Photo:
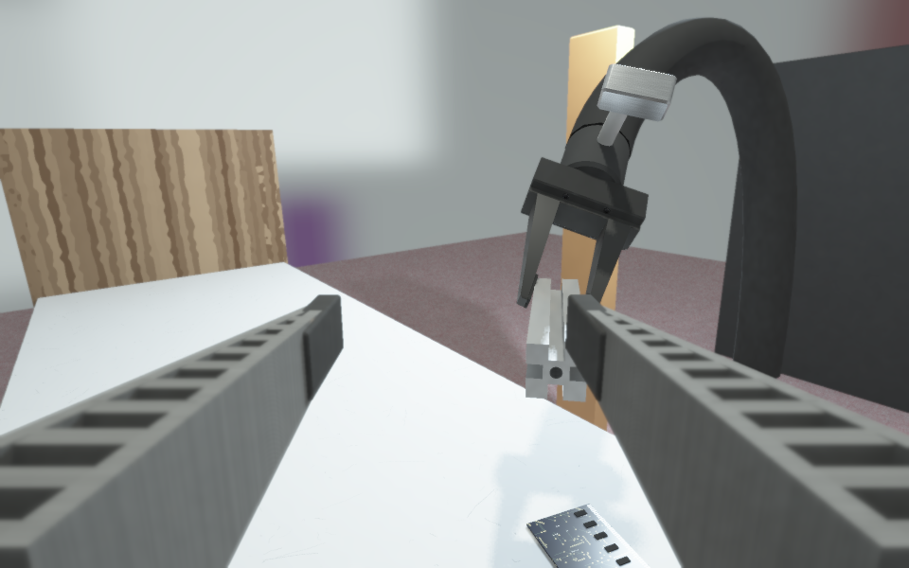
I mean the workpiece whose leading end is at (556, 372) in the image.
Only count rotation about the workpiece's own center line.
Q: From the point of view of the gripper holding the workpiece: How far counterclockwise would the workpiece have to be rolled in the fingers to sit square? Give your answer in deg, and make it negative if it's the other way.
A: 20

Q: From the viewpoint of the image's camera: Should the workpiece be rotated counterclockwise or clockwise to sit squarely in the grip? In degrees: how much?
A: clockwise, 20 degrees

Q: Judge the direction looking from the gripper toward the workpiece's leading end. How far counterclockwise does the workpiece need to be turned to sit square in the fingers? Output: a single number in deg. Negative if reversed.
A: 20
